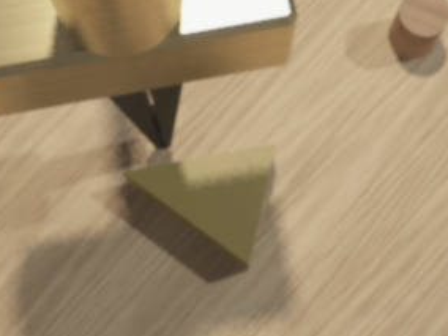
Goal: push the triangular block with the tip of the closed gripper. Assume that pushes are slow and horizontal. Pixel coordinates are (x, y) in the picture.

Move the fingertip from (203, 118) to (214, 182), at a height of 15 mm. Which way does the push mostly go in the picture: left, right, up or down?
down

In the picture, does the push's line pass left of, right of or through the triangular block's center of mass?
Through it

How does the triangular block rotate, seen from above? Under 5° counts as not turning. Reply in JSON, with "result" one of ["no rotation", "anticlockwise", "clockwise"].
{"result": "no rotation"}
